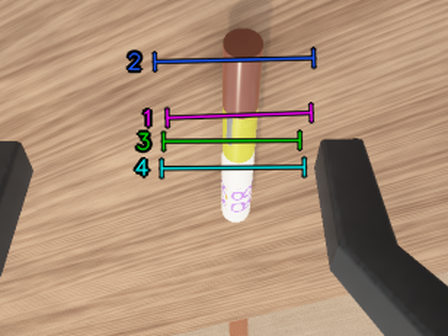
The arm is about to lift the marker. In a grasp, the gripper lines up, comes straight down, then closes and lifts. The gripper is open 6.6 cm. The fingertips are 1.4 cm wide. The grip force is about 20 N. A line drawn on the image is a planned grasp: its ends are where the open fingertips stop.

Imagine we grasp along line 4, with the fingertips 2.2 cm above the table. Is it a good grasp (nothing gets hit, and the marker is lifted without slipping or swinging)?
No
